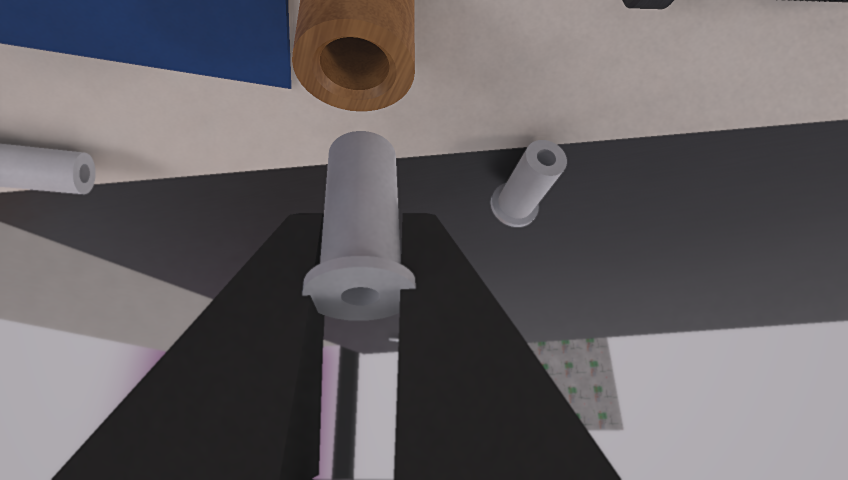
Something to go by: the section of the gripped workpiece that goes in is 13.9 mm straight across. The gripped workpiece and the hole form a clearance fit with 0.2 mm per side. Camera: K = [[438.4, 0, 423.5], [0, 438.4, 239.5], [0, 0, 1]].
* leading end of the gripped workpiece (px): (362, 156)
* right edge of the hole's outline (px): (389, 75)
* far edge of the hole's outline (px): (353, 95)
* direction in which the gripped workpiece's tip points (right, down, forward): [-0.07, -0.82, 0.57]
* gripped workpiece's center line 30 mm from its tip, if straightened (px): (355, 294)
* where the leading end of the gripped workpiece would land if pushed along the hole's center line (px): (365, 97)
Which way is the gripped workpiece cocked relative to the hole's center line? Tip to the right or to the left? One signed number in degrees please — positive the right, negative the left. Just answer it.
-1
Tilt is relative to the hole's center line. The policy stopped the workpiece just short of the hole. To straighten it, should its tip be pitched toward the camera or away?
Its tip should be pitched toward the camera.
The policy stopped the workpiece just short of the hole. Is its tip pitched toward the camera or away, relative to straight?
Its tip is pitched away from the camera.
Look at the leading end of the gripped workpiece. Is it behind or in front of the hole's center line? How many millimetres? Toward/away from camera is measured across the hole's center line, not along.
behind, 7.7 mm
